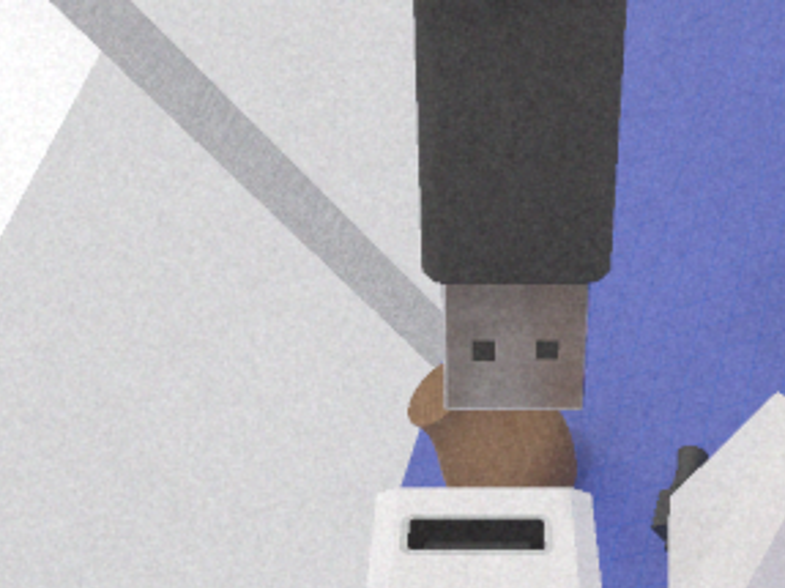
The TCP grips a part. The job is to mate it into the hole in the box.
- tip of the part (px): (513, 399)
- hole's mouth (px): (476, 534)
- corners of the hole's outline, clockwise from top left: (409, 519), (543, 519), (545, 550), (406, 550)
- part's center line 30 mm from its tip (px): (519, 28)
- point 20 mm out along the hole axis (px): (475, 333)
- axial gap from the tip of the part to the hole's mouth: 0.0120 m
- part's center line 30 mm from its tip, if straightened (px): (519, 32)
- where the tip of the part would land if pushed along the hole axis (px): (511, 513)

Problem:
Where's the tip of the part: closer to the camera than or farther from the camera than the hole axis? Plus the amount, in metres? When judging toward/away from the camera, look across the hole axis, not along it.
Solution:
farther, 0.0034 m

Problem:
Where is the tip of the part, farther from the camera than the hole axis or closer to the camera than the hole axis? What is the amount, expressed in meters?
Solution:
farther, 0.0034 m
